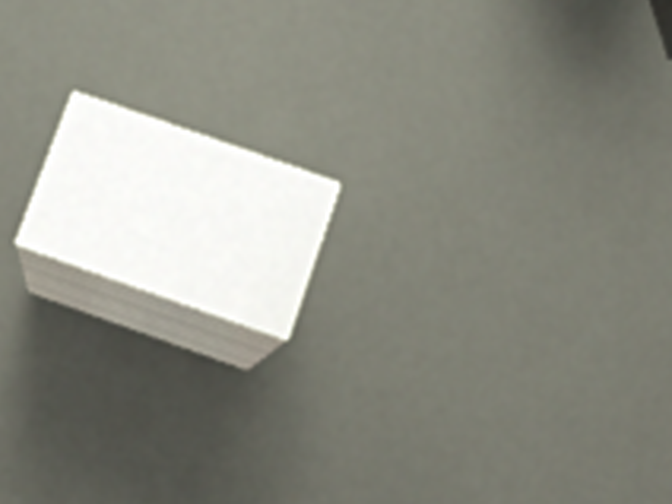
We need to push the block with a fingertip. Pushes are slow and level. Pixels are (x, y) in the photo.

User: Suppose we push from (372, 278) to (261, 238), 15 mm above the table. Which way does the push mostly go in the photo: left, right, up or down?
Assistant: left

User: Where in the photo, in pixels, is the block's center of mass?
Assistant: (168, 243)

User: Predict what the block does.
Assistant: It slides, and turns counterclockwise by about 20° (seen from above).
